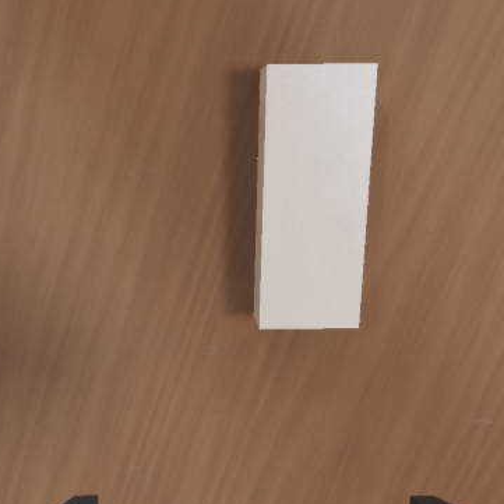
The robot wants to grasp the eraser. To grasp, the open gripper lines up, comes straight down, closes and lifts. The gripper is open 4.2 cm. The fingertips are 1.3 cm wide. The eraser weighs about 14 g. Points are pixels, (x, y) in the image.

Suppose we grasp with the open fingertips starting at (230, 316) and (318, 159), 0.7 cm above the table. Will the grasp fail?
Yes
